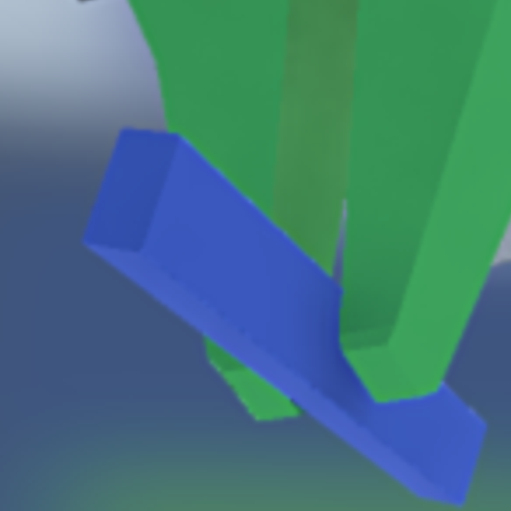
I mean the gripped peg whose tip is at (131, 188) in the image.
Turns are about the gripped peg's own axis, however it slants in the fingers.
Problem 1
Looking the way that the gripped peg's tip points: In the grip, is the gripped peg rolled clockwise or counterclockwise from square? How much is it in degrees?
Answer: 19° counterclockwise
